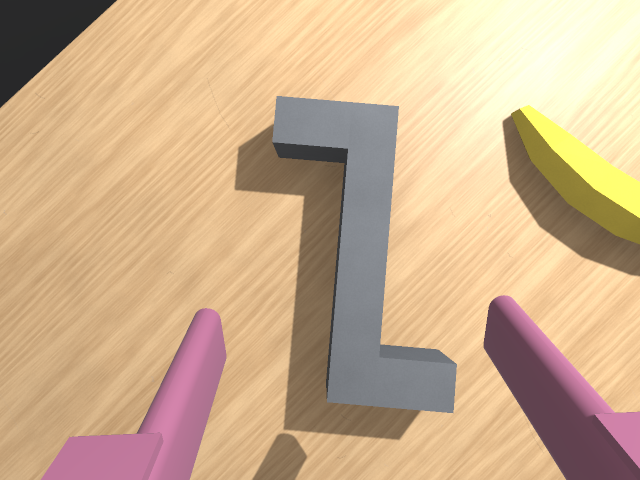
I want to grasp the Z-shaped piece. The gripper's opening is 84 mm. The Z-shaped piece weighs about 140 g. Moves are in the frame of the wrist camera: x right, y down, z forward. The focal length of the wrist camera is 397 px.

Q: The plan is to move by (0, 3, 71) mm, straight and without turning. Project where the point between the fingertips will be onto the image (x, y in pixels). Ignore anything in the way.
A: (342, 304)

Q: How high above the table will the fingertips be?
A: 24 mm

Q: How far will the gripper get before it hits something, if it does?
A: All the way
